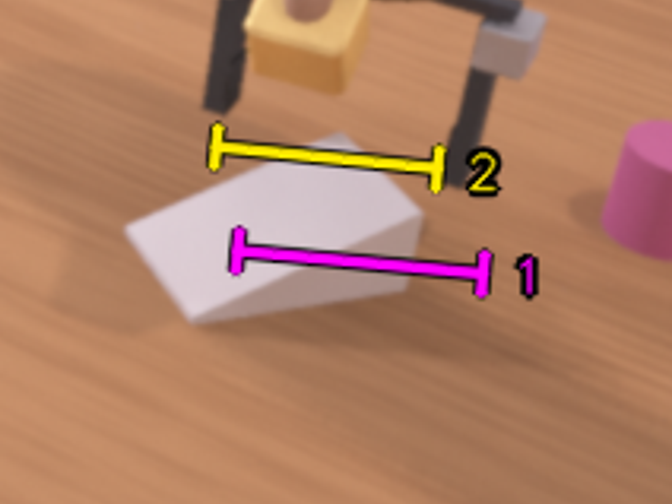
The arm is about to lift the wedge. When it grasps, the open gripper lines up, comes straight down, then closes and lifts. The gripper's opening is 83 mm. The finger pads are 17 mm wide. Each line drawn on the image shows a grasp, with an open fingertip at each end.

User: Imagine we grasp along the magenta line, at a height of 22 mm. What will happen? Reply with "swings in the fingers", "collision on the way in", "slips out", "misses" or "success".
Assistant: slips out
